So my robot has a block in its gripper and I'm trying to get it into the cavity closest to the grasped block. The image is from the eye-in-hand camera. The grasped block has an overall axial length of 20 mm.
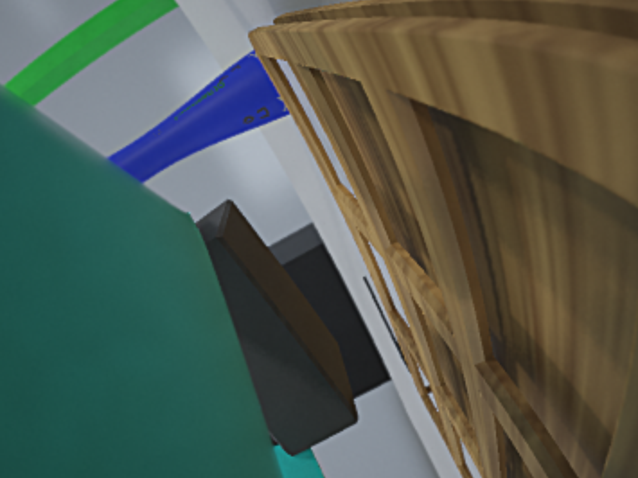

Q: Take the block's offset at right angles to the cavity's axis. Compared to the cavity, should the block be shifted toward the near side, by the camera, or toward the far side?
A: Toward the near side, 5.8 mm.

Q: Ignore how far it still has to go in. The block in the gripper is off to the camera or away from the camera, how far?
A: Away from the camera, 5.8 mm.

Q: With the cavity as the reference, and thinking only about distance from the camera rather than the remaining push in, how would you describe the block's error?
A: Further from the camera than the target

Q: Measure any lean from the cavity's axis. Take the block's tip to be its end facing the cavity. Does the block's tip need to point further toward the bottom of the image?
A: Yes

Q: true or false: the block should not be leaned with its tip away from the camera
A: false

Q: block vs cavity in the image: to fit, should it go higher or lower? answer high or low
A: high
